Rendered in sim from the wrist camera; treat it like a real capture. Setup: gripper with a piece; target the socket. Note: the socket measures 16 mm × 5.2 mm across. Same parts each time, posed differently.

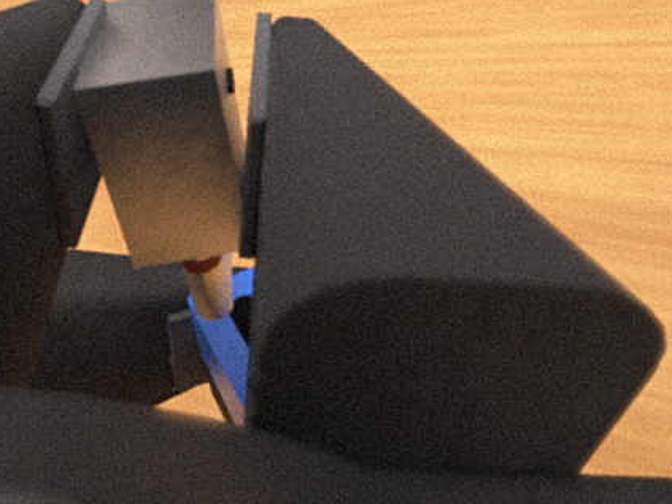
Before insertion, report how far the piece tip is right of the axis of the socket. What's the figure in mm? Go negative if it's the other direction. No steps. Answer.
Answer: -4.5
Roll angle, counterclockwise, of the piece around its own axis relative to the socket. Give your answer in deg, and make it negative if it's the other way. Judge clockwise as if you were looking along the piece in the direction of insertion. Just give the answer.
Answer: -22
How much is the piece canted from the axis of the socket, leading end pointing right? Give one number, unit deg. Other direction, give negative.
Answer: 2
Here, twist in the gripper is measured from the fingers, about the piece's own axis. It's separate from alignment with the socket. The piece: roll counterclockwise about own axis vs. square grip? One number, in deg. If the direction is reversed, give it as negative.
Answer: 5
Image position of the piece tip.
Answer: (215, 275)

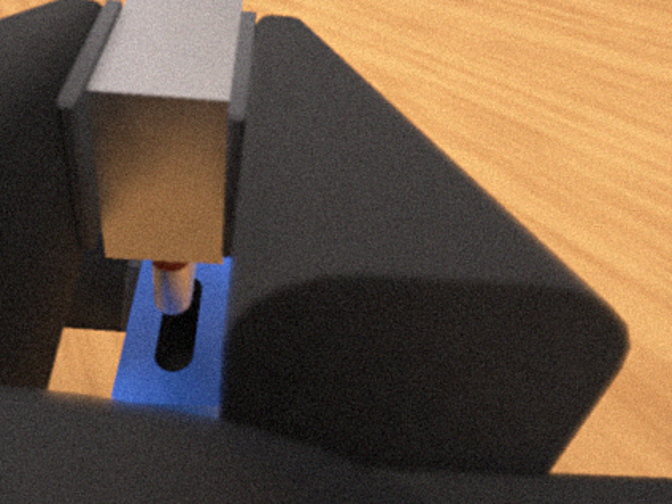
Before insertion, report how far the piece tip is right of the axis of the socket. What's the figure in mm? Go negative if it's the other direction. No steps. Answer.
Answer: 0.0
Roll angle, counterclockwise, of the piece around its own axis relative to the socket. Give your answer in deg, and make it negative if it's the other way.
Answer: 0
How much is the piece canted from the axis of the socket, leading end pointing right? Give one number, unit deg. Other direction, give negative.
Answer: 0
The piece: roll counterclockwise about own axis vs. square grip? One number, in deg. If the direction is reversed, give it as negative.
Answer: 0
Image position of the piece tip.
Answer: (178, 267)

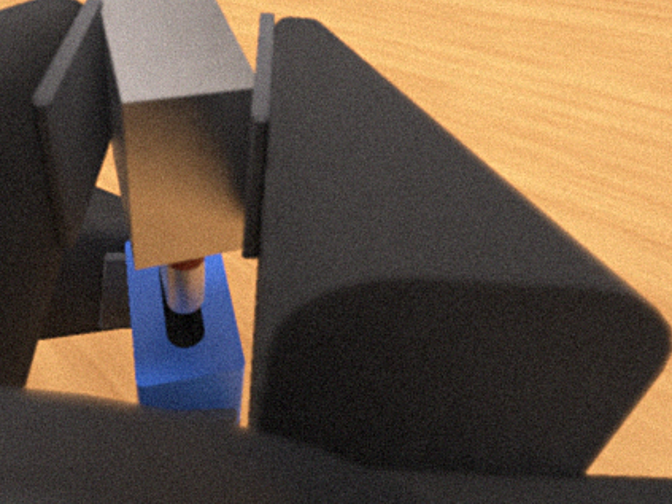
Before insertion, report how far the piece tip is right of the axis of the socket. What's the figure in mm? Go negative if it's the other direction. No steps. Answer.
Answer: -0.4
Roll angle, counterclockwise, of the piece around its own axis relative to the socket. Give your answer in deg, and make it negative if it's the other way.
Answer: 5
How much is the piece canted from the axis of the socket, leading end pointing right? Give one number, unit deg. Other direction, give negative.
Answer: 0
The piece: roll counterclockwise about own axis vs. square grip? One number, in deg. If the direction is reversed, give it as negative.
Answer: 19
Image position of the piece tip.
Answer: (177, 267)

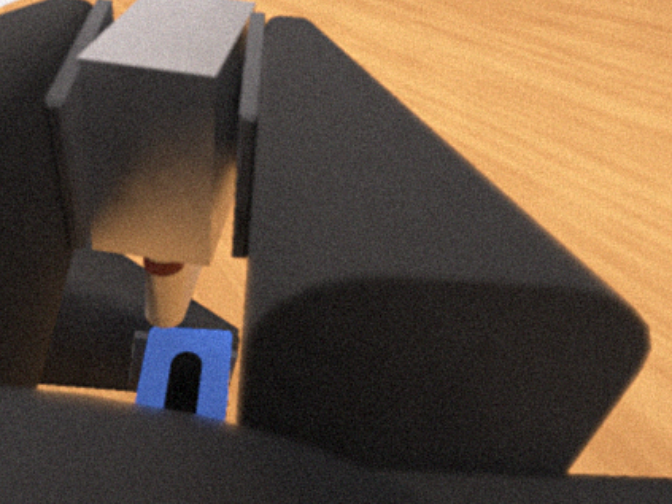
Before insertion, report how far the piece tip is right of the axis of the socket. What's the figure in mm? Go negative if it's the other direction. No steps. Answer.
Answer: -0.3
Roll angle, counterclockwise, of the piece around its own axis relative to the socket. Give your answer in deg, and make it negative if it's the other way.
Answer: -8
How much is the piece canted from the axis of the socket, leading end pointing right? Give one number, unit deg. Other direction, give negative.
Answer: -1
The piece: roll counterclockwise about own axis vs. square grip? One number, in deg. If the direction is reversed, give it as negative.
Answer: -8
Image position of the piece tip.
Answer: (178, 284)

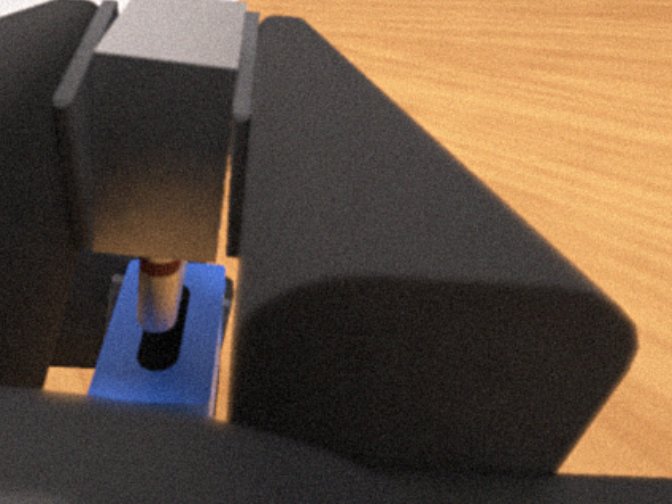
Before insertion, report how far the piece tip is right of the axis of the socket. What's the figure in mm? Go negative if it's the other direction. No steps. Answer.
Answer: -0.2
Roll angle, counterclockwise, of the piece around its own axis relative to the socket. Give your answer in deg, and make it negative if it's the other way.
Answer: 0
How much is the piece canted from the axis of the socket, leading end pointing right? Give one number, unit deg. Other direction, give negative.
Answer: -3
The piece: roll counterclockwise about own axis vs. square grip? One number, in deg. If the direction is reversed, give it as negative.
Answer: 0
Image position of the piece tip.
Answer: (163, 288)

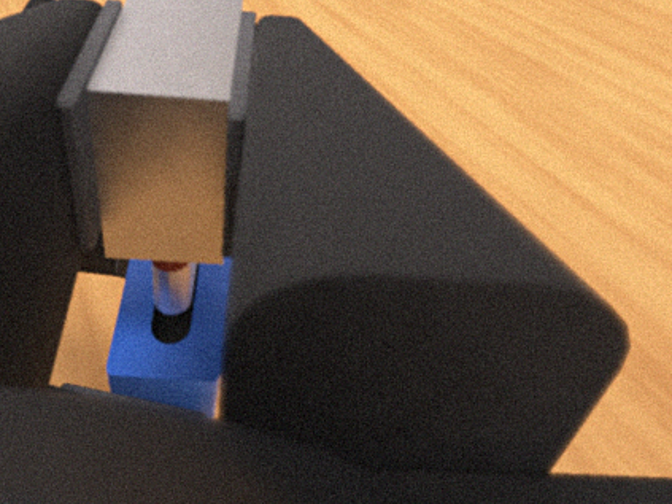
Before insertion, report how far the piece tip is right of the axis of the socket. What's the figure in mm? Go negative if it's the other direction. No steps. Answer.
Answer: 0.2
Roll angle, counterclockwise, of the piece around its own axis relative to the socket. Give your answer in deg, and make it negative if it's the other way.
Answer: 0
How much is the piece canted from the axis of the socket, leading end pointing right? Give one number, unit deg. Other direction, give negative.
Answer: 1
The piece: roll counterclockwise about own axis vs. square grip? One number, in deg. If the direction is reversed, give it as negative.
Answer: 0
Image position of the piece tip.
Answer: (178, 267)

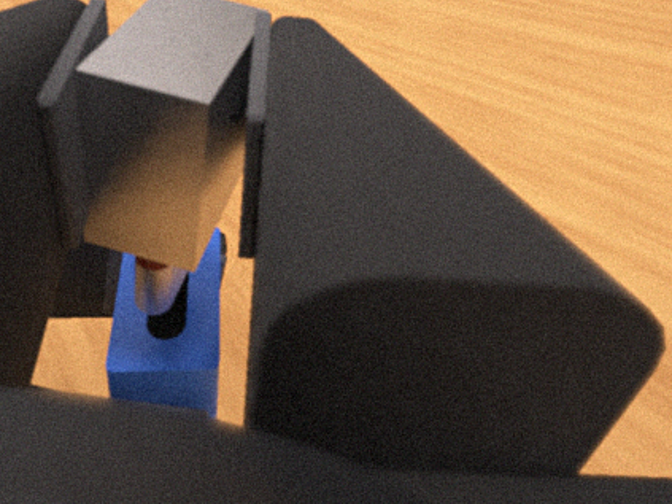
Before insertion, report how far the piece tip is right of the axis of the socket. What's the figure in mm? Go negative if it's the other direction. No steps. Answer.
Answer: 0.2
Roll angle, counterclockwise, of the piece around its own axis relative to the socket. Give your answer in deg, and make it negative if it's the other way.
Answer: -18
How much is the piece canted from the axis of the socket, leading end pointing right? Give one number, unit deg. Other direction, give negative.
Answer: -3
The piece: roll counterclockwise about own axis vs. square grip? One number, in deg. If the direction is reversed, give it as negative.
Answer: -14
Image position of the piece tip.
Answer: (170, 270)
